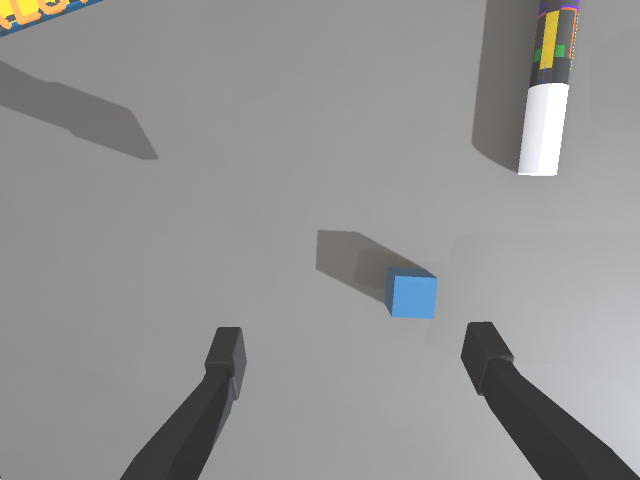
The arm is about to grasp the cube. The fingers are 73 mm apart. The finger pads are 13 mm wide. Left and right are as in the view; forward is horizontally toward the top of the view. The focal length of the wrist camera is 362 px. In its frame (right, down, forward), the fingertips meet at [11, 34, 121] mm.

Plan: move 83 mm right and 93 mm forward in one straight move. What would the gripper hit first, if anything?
Nothing

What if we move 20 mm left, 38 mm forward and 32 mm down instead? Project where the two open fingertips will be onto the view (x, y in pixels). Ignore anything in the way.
[210, 223] and [389, 219]

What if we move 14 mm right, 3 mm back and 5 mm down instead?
[289, 346] and [499, 342]
